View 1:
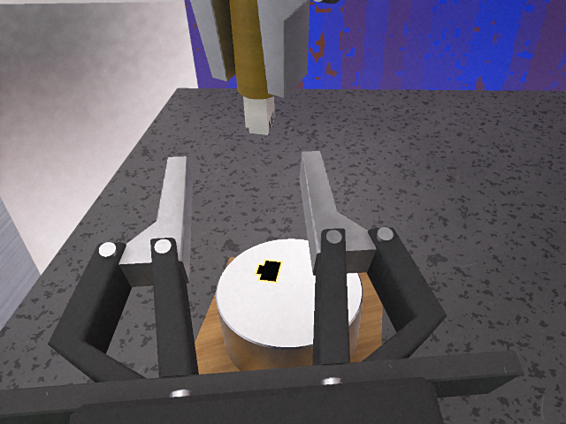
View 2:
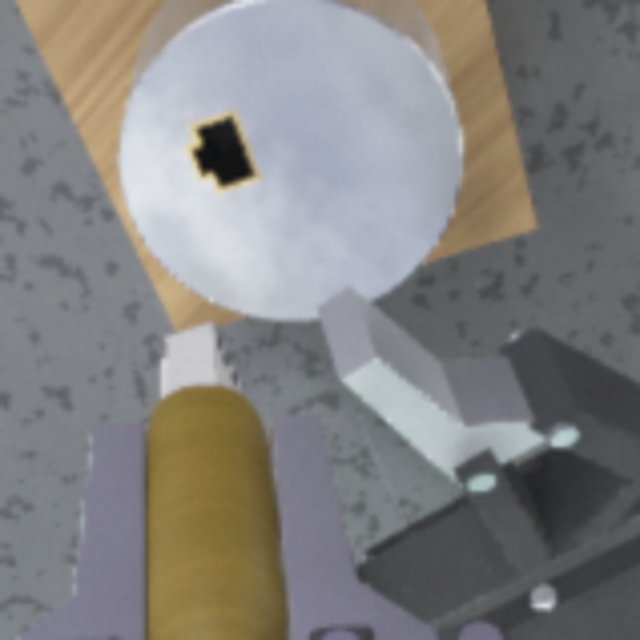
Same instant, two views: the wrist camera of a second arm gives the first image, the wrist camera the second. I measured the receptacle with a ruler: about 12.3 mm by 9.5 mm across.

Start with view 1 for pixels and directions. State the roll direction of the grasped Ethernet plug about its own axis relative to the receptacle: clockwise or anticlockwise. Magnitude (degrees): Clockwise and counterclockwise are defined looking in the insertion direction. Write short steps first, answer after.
Across its tip, its midline runs from (250, 124) to (274, 126)
Matched to the receptacle, that would run from (250, 124) to (274, 126)
So it's rolled about 0°
Answer: 0 degrees
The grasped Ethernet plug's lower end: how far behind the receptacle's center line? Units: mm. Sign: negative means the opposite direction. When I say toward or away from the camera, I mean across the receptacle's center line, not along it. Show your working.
View 1: tip at (262, 125), receptacle at (270, 270)
View 2: tip at (204, 360), receptacle at (226, 152)
Let g be the gap along the axis, d the offset away from view 1's camera, and s the offset to the right in view 1
s ≈ 1.0 mm
In view 1 it looks 51.6 mm out along the axis: 0.71 g + 0.71 d = 51.6
In view 2 it looks 27.4 mm out along the axis: 0.42 g - 0.69 d - 0.59 s = 27.4
Solving: g = 70.4 mm, d = 2.3 mm
Answer: 2.3
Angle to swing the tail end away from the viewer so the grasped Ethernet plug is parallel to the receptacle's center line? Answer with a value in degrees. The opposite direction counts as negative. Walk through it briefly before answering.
Tip at (262, 125)
30 mm back along its center line: (258, 43)
If it were straight, that would be at (256, 39)
The difference has a component of 3.0 px toward the viewer
At about 0.99 px/mm, that's 3.0 / 0.99 = 3.0 mm
Its tail end leans asin(3.0 / 30) = 6° that way, so its tip points away from the viewer
Answer: 6
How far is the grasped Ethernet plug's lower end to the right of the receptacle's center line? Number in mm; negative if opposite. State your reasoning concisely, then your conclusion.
Tip at (262, 125), receptacle at (270, 270)
Gap along the axis ≈ 70.4 mm
Pushed straight in, it lands at (272, 266)
Its miss has a component of 2.1 px to the right
Scale that way ≈ 2.22 px/mm
Offset = 2.1 / 2.22 = 0.9 mm
Answer: 0.9
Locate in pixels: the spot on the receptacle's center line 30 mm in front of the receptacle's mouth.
(266, 218)
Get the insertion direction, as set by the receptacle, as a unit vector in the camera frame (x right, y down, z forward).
[0.04, 0.79, 0.61]
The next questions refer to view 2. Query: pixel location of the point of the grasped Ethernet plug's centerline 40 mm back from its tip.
(215, 575)
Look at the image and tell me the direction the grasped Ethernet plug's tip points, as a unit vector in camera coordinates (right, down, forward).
[-0.09, -0.74, 0.66]
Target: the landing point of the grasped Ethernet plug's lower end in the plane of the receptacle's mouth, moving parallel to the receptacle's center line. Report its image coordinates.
(221, 138)
